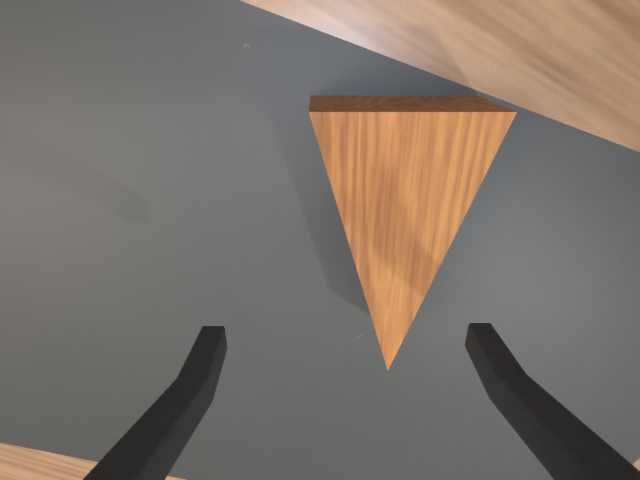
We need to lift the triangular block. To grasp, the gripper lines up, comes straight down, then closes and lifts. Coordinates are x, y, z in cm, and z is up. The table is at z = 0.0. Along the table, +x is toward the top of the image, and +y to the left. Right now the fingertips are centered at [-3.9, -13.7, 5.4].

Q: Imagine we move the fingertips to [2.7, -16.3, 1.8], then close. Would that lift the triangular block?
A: Yes.
